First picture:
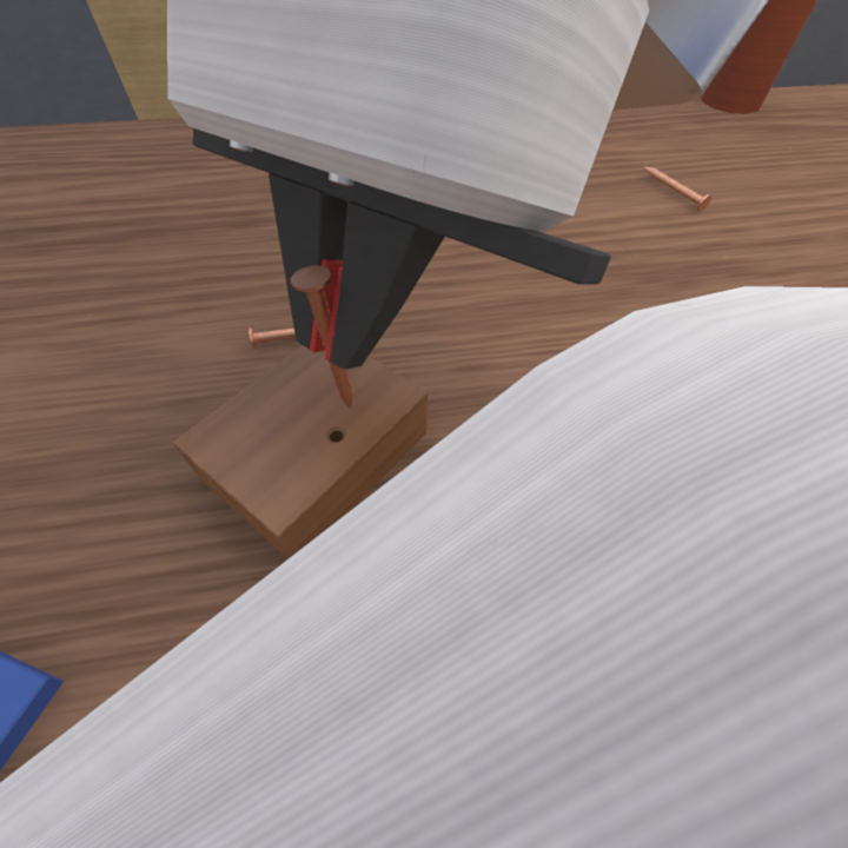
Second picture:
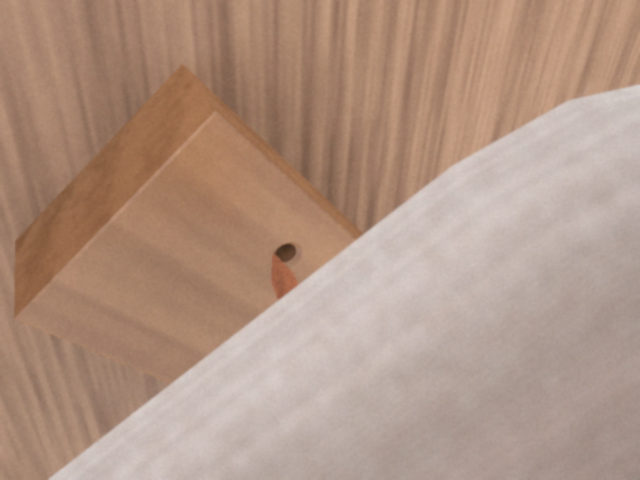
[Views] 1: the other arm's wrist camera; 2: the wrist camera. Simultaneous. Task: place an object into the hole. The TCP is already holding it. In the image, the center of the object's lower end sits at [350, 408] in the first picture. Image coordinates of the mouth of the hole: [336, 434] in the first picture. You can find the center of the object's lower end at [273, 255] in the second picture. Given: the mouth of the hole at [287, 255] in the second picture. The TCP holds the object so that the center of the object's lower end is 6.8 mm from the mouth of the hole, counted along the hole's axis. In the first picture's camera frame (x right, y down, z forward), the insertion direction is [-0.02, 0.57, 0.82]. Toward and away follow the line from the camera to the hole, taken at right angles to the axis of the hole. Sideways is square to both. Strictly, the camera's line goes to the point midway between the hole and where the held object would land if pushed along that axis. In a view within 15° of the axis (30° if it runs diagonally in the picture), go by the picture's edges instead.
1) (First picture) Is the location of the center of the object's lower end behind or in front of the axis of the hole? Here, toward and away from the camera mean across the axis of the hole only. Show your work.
The first picture: tip at [350, 408], hole at [336, 434]
The second picture: tip at [273, 255], hole at [287, 255]
Let g be the gap along the axis, d the offset away from the first picture's camera, and s the offset to the right in the first picture
s ≈ 6.7 mm
In the first picture it looks 7.6 mm out along the axis: 0.57 g + 0.82 d - 0.03 s = 7.6
In the second picture it looks -1.4 mm out along the axis: 0.66 g - 0.26 d - 0.7 s = -1.4
Solving: g = 6.9 mm, d = 4.7 mm
Final answer: behind

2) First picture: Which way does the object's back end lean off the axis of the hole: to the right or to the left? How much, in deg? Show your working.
Tip at [350, 408]
50 mm back along its center line: [311, 279]
If it were straight, that would be at [327, 288]
The difference has a component of 13.5 px to the left
At about 3.98 px/mm, that's 13.5 / 3.98 = 3.4 mm
Its back end leans asin(3.4 / 50) = 4° that way, so its tip points to the right
Final answer: left, 4°

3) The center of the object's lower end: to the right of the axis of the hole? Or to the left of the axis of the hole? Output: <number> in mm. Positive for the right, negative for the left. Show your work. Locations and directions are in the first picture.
Tip at [350, 408], hole at [336, 434]
Gap along the axis ≈ 6.8 mm
Pushed straight in, it lands at [352, 419]
Its miss has a component of 19.4 px to the right
Scale that way ≈ 2.91 px/mm
Offset = 19.4 / 2.91 = 6.7 mm
Final answer: 6.7

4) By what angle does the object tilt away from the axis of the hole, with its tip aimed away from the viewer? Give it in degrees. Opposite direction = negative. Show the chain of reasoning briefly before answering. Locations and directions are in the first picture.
Tip at [350, 408]
50 mm back along its center line: [311, 279]
If it were straight, that would be at [327, 288]
The difference has a component of 12.5 px away from the viewer
At about 2.52 px/mm, that's 12.5 / 2.52 = 5.0 mm
Its back end leans asin(5.0 / 50) = 6° that way, so its tip points toward the viewer
Final answer: -6
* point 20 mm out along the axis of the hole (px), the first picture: [326, 398]
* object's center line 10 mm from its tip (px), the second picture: [287, 290]
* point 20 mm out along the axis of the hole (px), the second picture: [324, 315]
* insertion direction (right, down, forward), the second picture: [-0.40, -0.54, 0.74]
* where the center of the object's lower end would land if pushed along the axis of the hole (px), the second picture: [262, 237]
